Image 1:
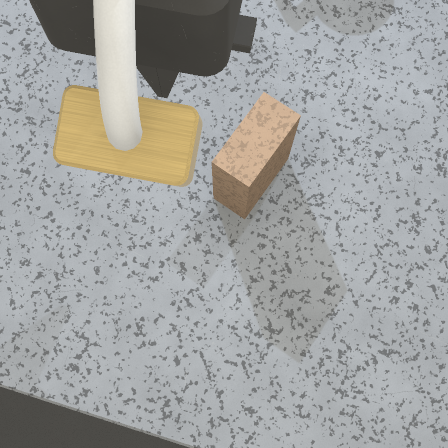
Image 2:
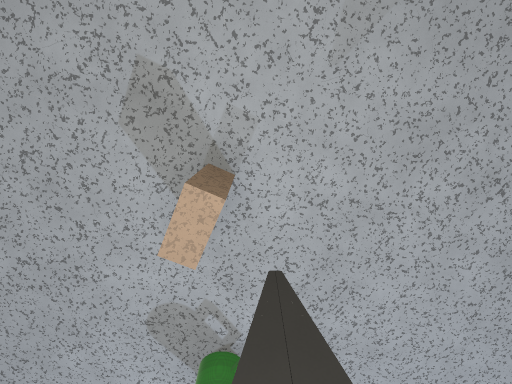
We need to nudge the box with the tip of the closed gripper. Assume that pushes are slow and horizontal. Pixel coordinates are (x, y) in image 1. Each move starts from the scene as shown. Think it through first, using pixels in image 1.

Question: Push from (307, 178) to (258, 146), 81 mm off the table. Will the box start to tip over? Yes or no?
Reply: Center of mass: (253, 160)
The push is 81 mm up, and the edge of the base is 16 mm past the center of mass.
Tipping takes table friction over about 0.2, and most tables have more.
Answer: Yes

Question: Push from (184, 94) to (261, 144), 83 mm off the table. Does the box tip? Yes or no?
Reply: Center of mass: (253, 160)
The push is 83 mm up, and the edge of the base is 16 mm past the center of mass.
Tipping takes table friction over about 0.2, and most tables have more.
Answer: Yes
